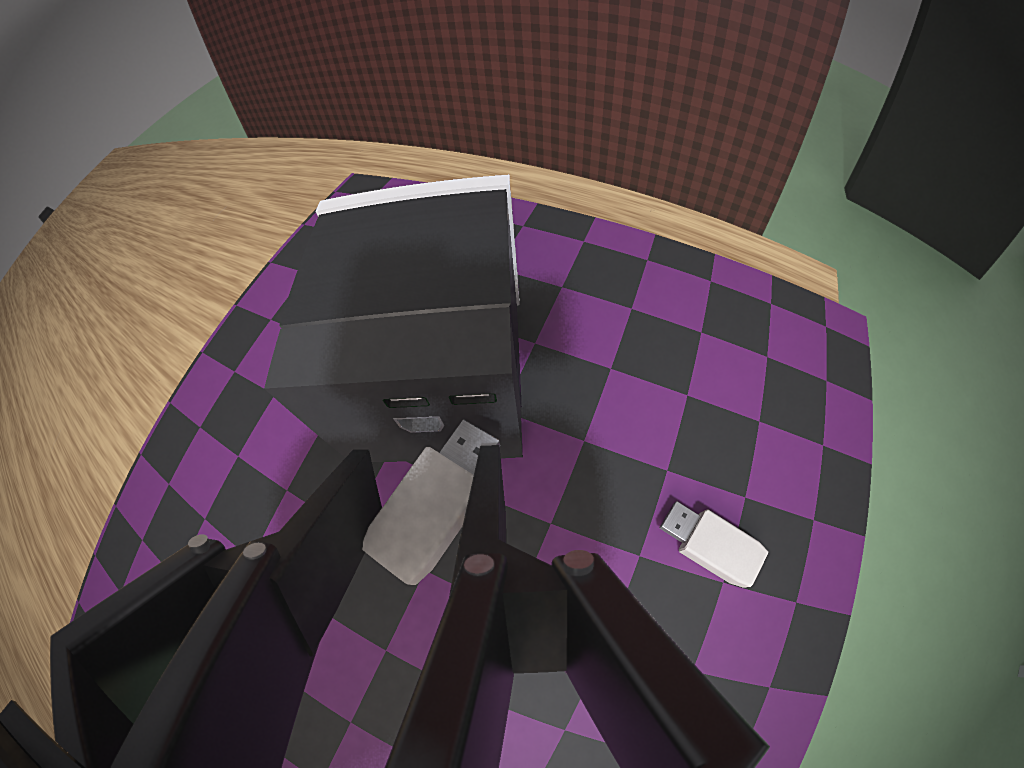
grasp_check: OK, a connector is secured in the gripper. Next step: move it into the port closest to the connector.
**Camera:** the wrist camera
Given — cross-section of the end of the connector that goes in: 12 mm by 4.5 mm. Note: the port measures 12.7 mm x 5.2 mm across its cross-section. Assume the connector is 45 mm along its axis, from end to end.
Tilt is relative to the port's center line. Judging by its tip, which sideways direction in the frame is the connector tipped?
Right

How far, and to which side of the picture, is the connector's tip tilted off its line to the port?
33.9° to the right

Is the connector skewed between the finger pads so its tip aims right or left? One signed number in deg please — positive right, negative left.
+34.4

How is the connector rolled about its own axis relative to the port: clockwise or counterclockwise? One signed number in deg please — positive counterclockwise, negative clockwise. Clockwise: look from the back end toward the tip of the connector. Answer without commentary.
+0.3

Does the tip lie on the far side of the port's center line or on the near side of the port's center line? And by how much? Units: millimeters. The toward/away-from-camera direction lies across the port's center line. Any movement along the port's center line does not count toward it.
near side, 1.8 mm

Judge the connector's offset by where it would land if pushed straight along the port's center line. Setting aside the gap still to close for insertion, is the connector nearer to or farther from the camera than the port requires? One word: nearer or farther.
nearer

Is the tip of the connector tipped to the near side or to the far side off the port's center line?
near side
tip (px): (482, 432)
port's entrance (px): (472, 399)
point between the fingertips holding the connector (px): (428, 483)
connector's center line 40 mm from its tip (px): (398, 552)
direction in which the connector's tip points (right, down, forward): [0.54, -0.76, 0.36]
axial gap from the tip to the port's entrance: 11.0 mm
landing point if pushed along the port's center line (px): (482, 396)
